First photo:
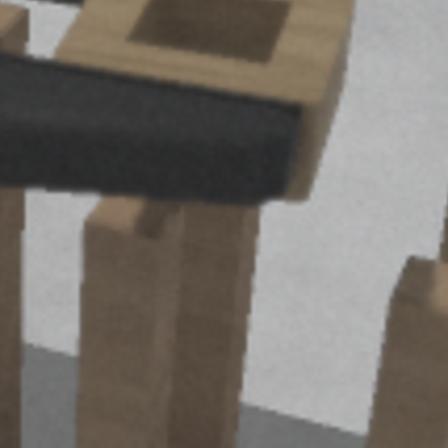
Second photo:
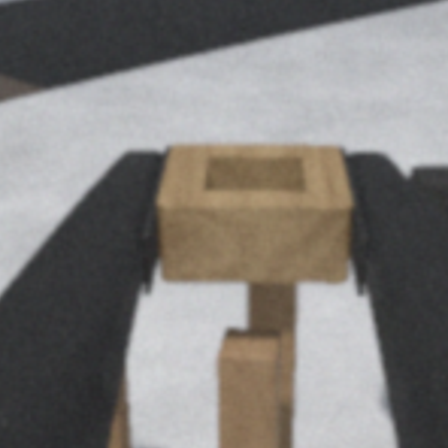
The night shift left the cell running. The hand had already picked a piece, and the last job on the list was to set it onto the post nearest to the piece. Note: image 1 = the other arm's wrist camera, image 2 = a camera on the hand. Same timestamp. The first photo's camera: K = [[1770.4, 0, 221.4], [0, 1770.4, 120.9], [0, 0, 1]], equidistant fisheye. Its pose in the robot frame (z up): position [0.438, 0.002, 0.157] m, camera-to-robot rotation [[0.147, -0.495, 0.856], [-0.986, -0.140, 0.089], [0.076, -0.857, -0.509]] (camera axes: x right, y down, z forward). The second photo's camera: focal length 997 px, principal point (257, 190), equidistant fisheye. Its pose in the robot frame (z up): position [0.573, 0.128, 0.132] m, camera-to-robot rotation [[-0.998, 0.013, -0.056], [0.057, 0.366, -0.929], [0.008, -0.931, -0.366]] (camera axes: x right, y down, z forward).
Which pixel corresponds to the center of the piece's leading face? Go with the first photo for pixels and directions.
(203, 119)
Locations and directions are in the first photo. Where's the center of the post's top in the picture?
(135, 206)
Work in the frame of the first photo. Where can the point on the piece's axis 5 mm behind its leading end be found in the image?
(207, 67)
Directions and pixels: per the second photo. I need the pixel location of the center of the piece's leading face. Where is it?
(254, 244)
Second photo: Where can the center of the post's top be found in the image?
(250, 341)
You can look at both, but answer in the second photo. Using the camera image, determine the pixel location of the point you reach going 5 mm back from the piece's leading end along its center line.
(254, 207)
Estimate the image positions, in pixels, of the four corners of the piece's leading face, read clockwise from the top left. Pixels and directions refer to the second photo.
(173, 210), (335, 211), (349, 285), (159, 283)
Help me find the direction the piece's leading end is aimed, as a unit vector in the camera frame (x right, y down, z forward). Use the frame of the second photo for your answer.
[-0.01, 0.93, 0.37]
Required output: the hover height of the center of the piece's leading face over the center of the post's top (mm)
10.4 mm
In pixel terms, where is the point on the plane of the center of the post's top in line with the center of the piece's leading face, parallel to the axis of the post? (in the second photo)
(254, 319)
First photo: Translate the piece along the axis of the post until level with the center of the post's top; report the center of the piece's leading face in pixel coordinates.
(195, 220)
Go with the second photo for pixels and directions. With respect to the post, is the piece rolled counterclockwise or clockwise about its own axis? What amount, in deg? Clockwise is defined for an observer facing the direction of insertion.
counterclockwise, 7°
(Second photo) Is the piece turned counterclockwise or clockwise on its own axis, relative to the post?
counterclockwise
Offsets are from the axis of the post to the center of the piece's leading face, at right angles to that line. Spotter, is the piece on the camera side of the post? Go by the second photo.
No
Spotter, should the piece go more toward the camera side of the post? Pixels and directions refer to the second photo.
Yes
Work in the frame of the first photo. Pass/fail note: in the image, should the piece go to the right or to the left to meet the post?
To the left
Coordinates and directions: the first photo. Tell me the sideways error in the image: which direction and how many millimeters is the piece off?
Right, 5.4 mm
